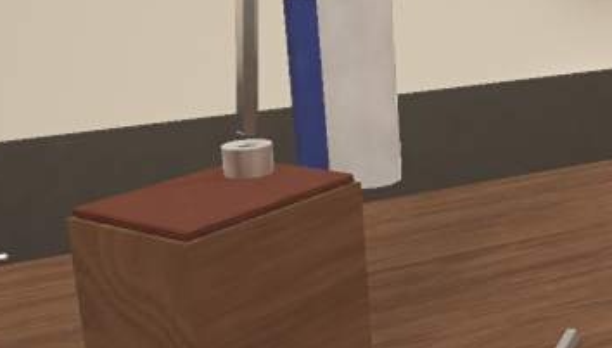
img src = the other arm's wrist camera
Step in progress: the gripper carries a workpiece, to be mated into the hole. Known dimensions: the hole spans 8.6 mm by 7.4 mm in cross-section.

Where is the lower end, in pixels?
(247, 132)

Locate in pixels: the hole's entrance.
(246, 144)

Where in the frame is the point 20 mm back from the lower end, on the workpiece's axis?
(246, 76)

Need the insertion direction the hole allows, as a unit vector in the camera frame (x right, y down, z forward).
[0.05, 0.97, 0.23]

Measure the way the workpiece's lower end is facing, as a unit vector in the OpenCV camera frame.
[-0.05, 0.96, 0.26]

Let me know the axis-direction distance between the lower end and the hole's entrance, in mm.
4.5

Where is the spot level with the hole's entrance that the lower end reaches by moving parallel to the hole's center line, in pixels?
(248, 144)

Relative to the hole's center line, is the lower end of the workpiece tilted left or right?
left

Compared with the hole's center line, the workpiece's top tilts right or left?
right

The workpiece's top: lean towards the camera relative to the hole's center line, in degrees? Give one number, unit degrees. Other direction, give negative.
3

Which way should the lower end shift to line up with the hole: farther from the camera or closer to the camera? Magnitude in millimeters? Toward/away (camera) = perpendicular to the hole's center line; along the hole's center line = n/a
Hard to tell from this view: probably between 10.0 mm closer and 4.0 mm farther. A closer look or another angle would help.

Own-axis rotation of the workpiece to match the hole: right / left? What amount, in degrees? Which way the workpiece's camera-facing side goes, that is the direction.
Unclear from this view: somewhere between 13° left and 24° right. I'd look again from closer, or from another side.
